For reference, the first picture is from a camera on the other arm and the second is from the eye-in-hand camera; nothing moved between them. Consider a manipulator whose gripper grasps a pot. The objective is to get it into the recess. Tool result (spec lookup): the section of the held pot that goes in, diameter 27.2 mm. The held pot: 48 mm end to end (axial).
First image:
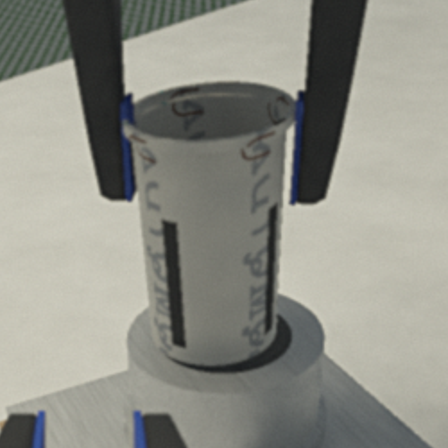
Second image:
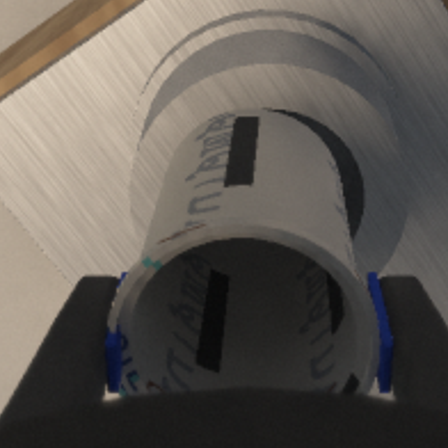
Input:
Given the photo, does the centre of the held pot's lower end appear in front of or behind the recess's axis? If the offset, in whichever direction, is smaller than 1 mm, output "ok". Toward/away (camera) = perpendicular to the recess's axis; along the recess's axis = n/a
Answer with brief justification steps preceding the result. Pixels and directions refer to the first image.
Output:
The first image: tip at (213, 329), recess at (224, 334)
The second image: tip at (252, 194), recess at (269, 201)
Let g be the gap along the axis, d the offset away from the first image's camera, and s the offset to the right in the first image
s ≈ -2.4 mm
In the first image it looks 1.2 mm out along the axis: 0.84 g + 0.55 d = 1.2
In the second image it looks -1.1 mm out along the axis: 0.37 g - 0.92 d - 0.08 s = -1.1
Solving: g = 0.4 mm, d = 1.6 mm
Answer: Behind
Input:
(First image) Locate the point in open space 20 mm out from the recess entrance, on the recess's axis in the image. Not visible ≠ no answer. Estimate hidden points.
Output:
(224, 252)
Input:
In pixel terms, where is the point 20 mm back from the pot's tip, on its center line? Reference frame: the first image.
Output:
(211, 247)
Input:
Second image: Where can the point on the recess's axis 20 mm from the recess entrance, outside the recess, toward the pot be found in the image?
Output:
(270, 255)
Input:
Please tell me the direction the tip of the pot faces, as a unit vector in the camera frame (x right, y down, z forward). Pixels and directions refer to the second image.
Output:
[0.03, -0.45, 0.89]
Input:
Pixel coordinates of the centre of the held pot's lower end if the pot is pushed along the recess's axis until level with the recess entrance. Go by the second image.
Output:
(252, 193)
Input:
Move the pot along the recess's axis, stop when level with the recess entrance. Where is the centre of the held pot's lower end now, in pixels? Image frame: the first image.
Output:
(213, 331)
